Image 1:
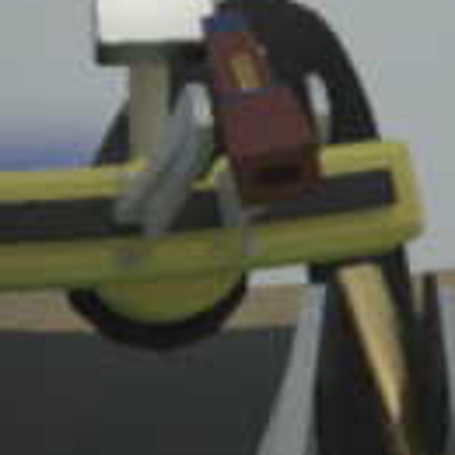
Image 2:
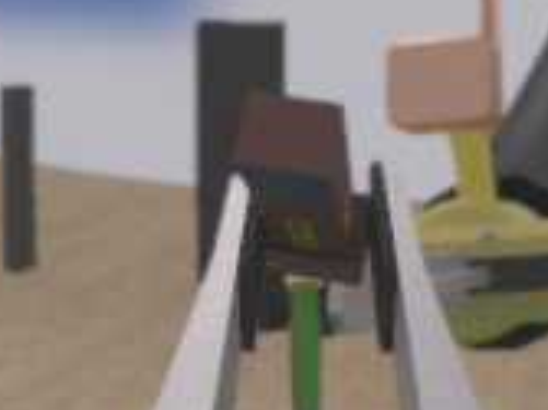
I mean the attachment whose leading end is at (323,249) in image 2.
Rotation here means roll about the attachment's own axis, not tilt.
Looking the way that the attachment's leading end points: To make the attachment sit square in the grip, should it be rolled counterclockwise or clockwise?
counterclockwise
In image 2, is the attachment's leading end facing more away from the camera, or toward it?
away
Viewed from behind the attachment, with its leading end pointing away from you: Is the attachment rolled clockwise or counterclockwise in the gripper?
clockwise
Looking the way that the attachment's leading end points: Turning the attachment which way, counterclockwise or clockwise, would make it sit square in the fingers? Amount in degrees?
counterclockwise, 11°
